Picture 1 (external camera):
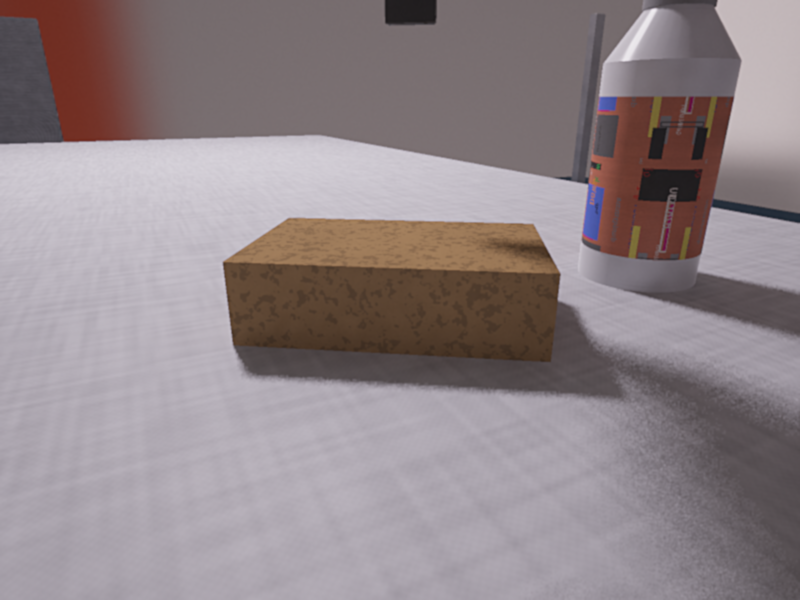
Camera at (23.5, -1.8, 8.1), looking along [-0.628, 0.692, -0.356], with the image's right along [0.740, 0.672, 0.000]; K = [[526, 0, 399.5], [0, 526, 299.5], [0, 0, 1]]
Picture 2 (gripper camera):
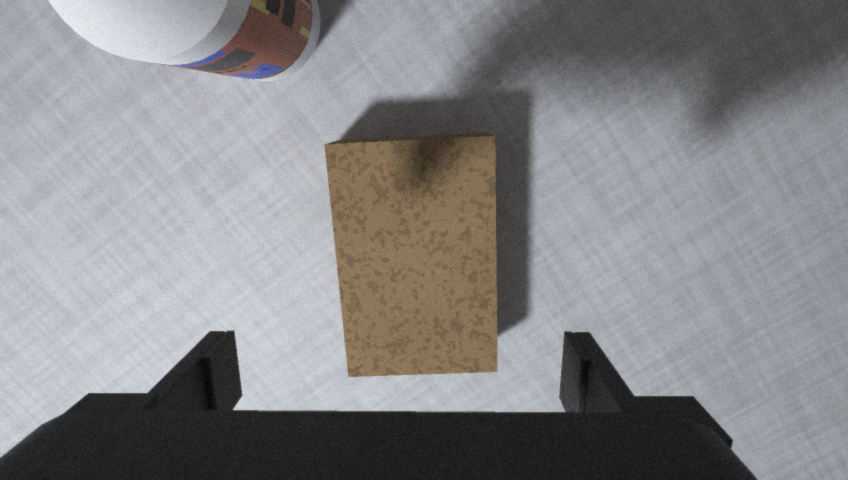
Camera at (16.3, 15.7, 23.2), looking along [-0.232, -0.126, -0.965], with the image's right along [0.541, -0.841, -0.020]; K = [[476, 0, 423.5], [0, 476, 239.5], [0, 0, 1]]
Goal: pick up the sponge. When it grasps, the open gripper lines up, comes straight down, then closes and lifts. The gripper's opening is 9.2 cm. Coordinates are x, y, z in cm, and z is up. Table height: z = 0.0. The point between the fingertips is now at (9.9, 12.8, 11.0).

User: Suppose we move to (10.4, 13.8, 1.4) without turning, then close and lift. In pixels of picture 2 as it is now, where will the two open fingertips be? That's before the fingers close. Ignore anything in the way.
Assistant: (304, 240) and (498, 239)

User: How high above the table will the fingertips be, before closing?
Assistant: 1.4 cm

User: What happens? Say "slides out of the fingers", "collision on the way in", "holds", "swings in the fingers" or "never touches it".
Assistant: holds

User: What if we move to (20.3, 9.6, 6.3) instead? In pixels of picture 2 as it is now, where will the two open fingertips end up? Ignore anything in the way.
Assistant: (512, 109) and (786, 107)

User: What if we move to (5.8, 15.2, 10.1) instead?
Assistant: (125, 406) and (412, 408)

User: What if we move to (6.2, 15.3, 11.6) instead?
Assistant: (94, 426) and (415, 429)

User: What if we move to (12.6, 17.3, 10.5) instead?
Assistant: (145, 195) and (483, 194)

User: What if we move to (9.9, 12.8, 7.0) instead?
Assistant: (281, 306) and (531, 306)

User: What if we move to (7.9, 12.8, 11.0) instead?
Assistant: (209, 412) and (520, 414)

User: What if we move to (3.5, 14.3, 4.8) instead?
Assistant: (198, 381) and (407, 382)
